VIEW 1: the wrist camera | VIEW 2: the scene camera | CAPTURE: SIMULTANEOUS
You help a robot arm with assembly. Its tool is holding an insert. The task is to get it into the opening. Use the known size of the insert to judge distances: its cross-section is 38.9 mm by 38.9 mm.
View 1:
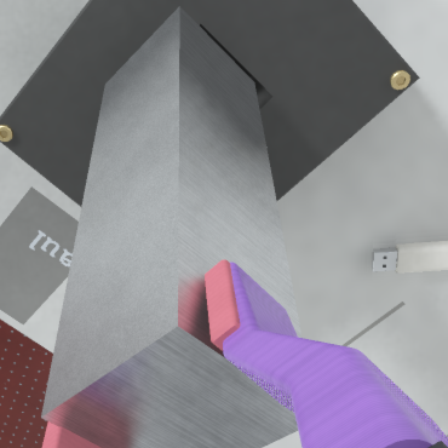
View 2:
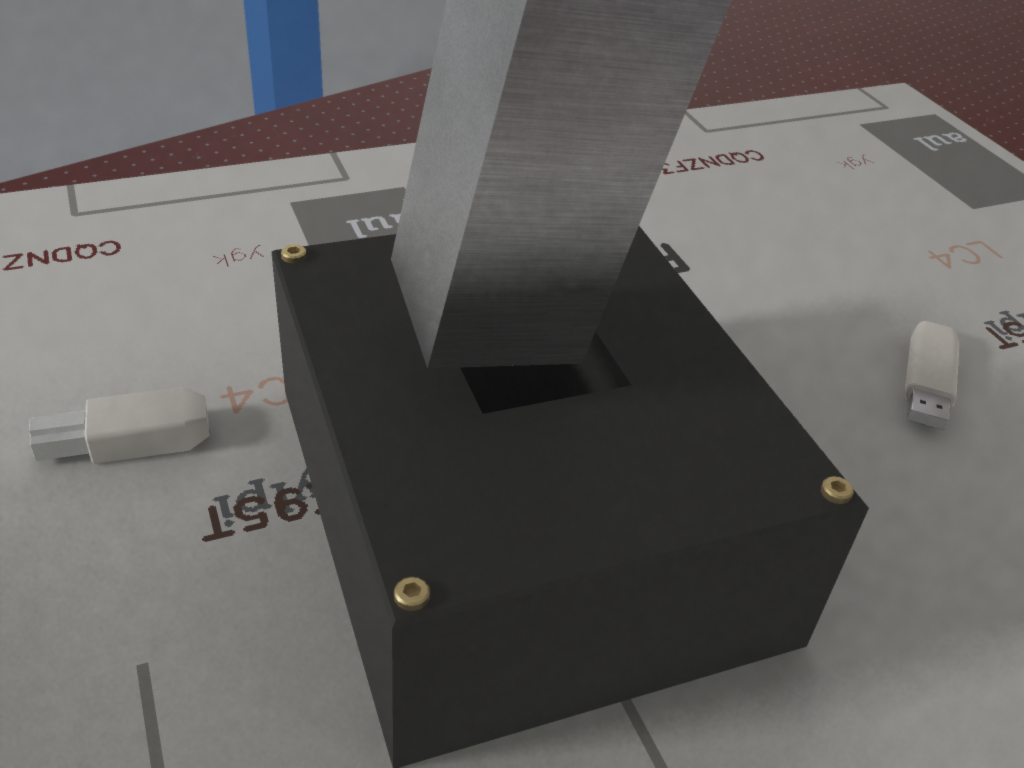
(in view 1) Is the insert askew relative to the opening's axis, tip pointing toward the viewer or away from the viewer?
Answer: Toward

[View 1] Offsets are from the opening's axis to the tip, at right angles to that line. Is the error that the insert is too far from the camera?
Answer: No

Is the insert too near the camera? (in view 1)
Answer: Yes

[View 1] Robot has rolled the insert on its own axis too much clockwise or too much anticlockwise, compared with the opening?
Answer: clockwise

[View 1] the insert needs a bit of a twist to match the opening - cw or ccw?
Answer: ccw
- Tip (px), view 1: [179, 83]
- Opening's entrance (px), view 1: [201, 98]
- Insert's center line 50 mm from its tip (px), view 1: [179, 157]
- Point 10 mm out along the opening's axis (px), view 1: [201, 106]
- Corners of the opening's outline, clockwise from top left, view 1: [200, 23], [273, 96], [202, 165], [131, 101]
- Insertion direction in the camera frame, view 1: [0.08, -0.56, 0.83]
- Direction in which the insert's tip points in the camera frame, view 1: [0.04, -0.70, 0.72]
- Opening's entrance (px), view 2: [530, 349]
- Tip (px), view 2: [484, 310]
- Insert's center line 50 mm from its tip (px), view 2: [538, 134]
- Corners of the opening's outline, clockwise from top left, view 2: [435, 316], [571, 294], [631, 385], [482, 414]
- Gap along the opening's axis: 14.0 mm
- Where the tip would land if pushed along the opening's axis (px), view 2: [481, 354]
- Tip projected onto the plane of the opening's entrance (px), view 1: [180, 73]

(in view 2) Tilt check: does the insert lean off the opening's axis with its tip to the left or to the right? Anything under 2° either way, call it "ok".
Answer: Left

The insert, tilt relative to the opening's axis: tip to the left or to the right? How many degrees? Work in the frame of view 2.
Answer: Left, 10.3°

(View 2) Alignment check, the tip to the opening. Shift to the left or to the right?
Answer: Right

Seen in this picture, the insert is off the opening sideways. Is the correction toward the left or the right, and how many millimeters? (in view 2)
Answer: Toward the right, 12.4 mm

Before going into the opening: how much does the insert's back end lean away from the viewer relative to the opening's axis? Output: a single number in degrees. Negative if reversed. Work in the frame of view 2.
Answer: -2.2

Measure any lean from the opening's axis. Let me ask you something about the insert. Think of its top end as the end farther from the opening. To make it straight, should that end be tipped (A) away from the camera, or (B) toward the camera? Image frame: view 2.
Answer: A
